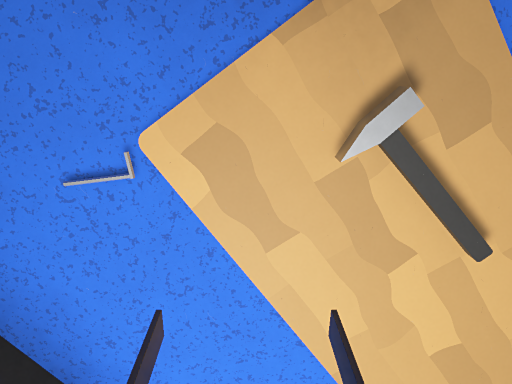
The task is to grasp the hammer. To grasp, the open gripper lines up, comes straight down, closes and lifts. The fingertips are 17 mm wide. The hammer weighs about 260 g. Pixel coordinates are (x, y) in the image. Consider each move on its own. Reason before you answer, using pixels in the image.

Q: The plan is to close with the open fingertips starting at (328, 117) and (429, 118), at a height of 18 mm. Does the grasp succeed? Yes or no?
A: Way in: clear.
The fingers overlap it by 3 mm from their tips.
Width at the pads: 38 mm
Once gripped, the pads press on it head-on.
Weight: about 260 g
Center of mass: (388, 132), 13 mm horizontally from the middle of where it's gripped
The pads can hold that.
Answer: Yes

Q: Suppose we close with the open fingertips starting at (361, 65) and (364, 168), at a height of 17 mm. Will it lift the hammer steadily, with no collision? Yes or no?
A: Way in: clear.
The fingers overlap it by 4 mm from their tips.
Width at the pads: 23 mm
Once gripped, the pads press on it about 10° from head-on.
Weight: about 260 g
Center of mass: (388, 132), 24 mm horizontally from the middle of where it's gripped
The pads can hold that.
Answer: Yes

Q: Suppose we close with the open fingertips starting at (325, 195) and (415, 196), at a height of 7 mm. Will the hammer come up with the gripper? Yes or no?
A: Way in: a finger hits the hammer at (421, 191).
Answer: No

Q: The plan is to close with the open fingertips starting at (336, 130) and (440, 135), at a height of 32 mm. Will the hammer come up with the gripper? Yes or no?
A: Way in: clear.
Between the pads: nothing. They close 10 mm short of it.
Answer: No

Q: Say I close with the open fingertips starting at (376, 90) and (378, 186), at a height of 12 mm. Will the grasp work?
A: Way in: clear.
The fingers overlap it by 10 mm from their tips.
Width at the pads: 38 mm
Once gripped, the pads press on it about 10° from head-on.
Weight: about 260 g
Center of mass: (388, 132), 10 mm horizontally from the middle of where it's gripped
The pads can hold that.
Answer: Yes.
